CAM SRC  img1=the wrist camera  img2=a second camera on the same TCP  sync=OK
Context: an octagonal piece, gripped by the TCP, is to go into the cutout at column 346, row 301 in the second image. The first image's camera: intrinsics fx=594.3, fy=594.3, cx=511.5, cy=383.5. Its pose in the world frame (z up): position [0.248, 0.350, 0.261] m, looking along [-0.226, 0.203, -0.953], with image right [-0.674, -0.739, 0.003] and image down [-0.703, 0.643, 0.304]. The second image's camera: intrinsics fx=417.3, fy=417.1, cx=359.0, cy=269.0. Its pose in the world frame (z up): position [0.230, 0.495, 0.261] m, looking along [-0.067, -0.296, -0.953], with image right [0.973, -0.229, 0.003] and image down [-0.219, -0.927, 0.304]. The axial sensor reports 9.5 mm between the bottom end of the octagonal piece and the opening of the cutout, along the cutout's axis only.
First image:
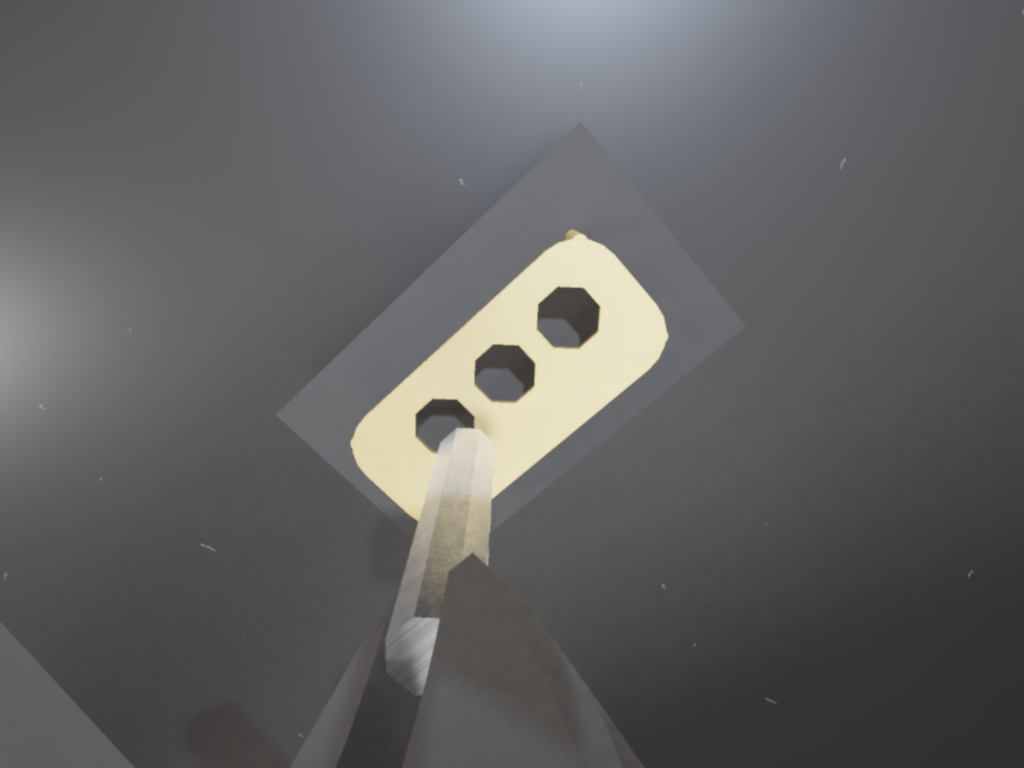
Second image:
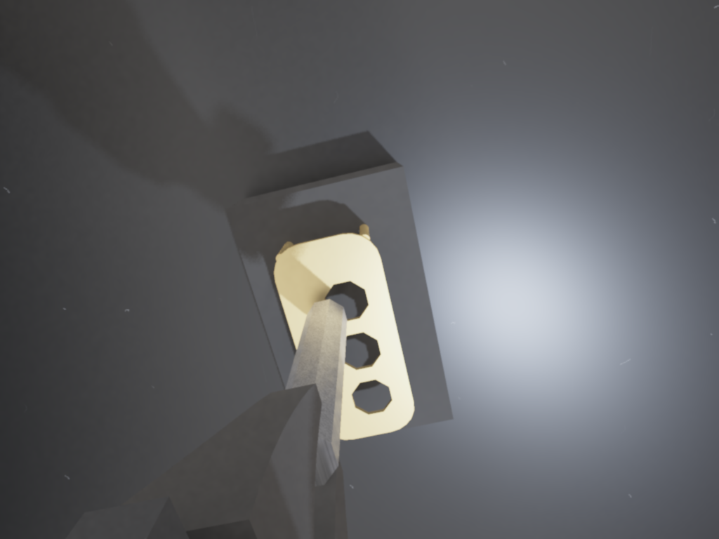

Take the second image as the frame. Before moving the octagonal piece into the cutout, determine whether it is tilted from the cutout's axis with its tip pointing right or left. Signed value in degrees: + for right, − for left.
0.0

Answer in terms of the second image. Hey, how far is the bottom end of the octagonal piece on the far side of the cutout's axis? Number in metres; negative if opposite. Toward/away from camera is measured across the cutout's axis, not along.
+0.0057

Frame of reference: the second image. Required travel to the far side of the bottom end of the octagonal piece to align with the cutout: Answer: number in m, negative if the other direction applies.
-0.0057

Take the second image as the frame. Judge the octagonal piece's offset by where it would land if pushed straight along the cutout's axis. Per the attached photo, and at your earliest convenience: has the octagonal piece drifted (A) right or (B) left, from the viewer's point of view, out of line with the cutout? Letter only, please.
B

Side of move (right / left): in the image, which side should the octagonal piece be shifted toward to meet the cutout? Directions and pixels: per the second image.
Right

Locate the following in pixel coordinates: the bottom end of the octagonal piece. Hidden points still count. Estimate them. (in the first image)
[467, 453]

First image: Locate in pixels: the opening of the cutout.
[444, 426]

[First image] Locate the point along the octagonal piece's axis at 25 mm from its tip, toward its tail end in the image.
[461, 488]

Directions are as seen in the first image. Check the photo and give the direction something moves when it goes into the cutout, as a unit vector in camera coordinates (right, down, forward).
[0.00, -0.30, 0.95]

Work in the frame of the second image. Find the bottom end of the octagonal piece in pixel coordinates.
[327, 317]

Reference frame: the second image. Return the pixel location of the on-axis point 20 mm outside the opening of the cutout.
[345, 318]

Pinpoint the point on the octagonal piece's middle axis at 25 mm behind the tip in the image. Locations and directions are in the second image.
[322, 342]

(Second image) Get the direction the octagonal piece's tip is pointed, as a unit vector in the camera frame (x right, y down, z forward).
[0.00, -0.30, 0.95]

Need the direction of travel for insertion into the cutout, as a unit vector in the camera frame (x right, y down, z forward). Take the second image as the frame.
[0.00, -0.30, 0.95]

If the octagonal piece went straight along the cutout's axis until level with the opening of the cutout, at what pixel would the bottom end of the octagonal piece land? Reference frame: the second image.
[328, 310]

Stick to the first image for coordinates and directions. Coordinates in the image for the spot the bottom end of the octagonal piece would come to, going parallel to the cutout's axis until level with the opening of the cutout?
[469, 442]
